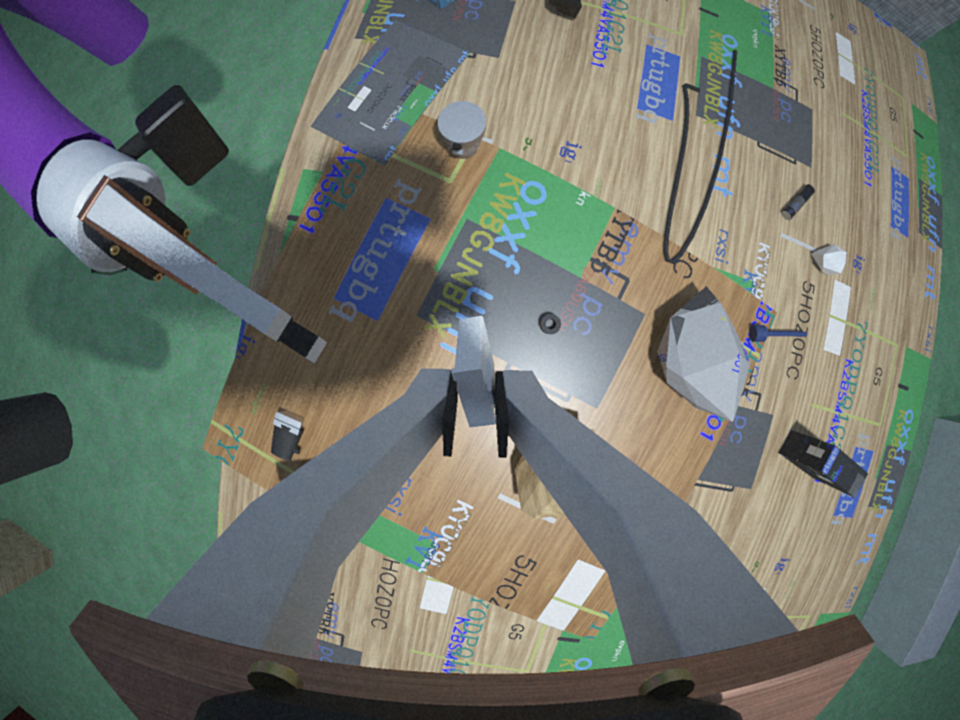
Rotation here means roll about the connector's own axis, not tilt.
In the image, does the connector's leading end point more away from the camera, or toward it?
away
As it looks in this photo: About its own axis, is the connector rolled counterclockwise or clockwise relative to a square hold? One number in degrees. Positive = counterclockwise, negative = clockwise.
13
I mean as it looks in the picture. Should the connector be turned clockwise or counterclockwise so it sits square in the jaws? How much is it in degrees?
clockwise, 13°
